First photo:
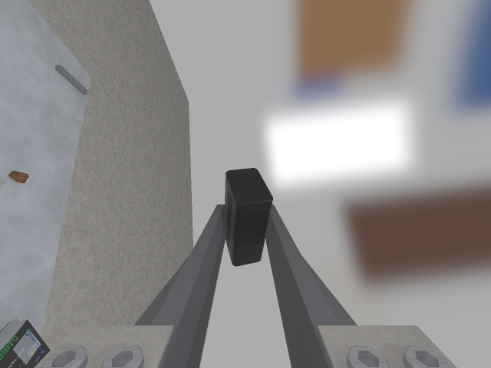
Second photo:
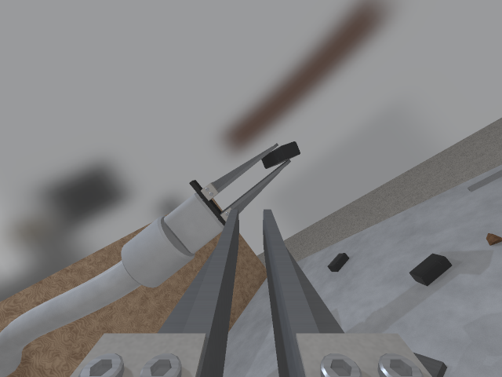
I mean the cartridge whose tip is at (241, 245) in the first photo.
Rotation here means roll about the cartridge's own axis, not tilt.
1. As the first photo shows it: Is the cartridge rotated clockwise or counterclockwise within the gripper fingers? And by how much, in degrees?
16° counterclockwise
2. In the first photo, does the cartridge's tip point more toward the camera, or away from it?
Away
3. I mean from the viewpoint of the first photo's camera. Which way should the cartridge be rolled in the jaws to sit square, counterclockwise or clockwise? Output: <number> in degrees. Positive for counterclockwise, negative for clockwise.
-16
